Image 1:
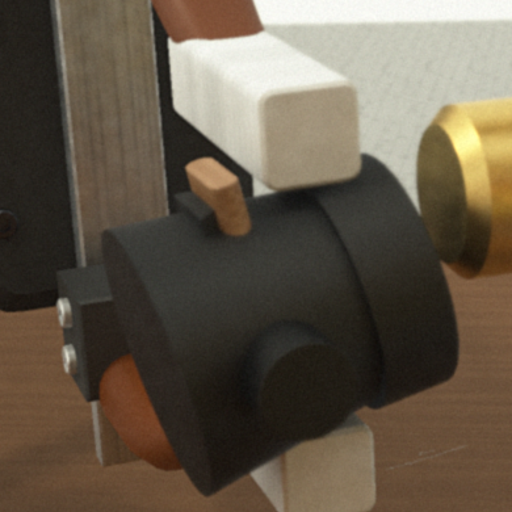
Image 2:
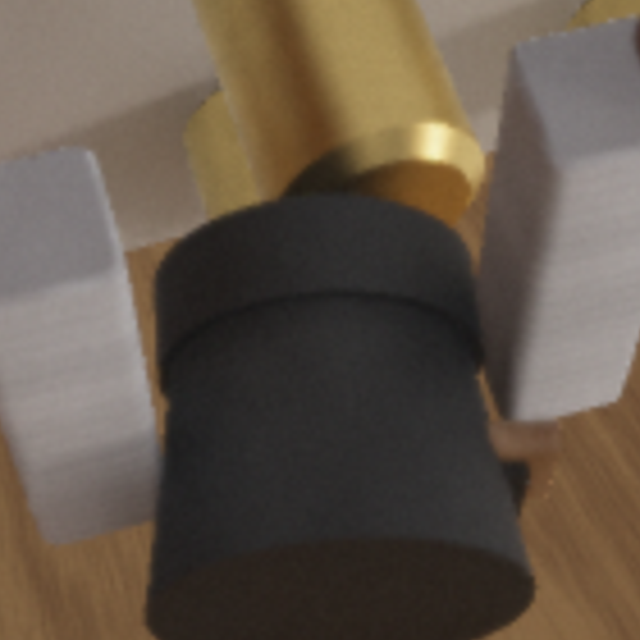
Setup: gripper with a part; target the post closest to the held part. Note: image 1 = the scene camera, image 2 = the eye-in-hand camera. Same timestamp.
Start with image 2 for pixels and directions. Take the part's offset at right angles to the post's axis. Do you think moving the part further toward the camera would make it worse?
Yes

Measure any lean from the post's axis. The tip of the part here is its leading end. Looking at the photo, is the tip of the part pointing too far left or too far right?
It's pointing too far right.

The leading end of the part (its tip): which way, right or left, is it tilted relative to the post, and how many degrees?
Right, 13°

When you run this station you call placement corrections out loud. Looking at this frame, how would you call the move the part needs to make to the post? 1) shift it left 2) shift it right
2

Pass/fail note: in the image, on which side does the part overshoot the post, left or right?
Left
